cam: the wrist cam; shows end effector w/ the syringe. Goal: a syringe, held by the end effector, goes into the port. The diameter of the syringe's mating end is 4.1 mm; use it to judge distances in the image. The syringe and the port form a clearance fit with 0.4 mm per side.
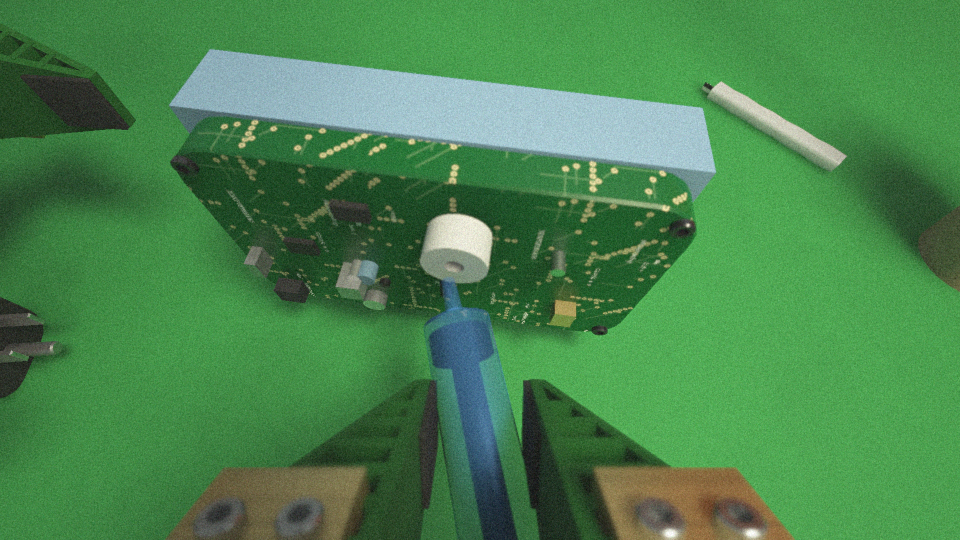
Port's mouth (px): (454, 266)
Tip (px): (447, 280)
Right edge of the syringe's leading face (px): (454, 279)
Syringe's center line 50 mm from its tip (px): (494, 507)
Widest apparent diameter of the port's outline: 20 px
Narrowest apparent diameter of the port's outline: 10 px
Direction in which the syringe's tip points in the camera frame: [-0.21, -0.86, 0.47]
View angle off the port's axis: 60.8 degrees
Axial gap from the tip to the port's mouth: 2 mm
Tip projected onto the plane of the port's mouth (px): (449, 273)
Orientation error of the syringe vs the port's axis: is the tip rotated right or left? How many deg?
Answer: Left, 19.3 degrees
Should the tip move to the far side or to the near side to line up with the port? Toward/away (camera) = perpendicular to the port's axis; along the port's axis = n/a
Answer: Near side
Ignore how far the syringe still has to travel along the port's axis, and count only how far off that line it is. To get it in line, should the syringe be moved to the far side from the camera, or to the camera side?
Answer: To the camera side, 4 mm.
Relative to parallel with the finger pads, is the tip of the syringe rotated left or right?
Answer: Left
